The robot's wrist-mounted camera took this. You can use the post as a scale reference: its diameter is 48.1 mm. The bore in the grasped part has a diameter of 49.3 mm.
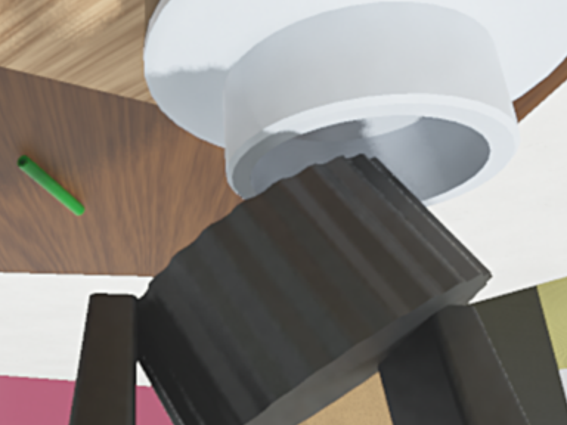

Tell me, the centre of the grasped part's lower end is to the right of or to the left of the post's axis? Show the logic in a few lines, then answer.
Leading end at x=256, y=262, post at x=363, y=172
Gap along the axis ≈ 14.7 mm
Pushed straight on, it lands at x=251, y=188
Its miss has a component of 112.7 px left
Scale that way ≈ 5.67 px/mm
Offset = 112.7 / 5.67 = 19.9 mm
=> left
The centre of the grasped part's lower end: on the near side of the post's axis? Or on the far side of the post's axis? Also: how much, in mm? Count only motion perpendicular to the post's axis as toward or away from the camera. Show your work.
Leading end at x=256, y=262, post at x=363, y=172
Gap along the axis ≈ 14.7 mm
Pushed straight on, it lands at x=251, y=188
Its miss has a component of 5.3 px to the far side
Scale that way ≈ 2.23 px/mm
Offset = 5.3 / 2.23 = 2.4 mm
=> far side, 2.4 mm
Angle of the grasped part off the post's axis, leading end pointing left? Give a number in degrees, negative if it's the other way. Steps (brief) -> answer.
Leading end at x=256, y=262
20 mm back along its center line: x=328, y=358
If it were straight, that would be at x=263, y=377
The difference has a component of 66.4 px right
At about 6.27 px/mm, that's 66.4 / 6.27 = 10.6 mm
Its tail end leans asin(10.6 / 20) = 32° that way, so its leading end points left
=> 32
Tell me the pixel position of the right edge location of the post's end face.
x=511, y=158
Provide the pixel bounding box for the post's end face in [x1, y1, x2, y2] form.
[232, 103, 514, 219]
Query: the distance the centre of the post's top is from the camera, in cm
11.7 cm
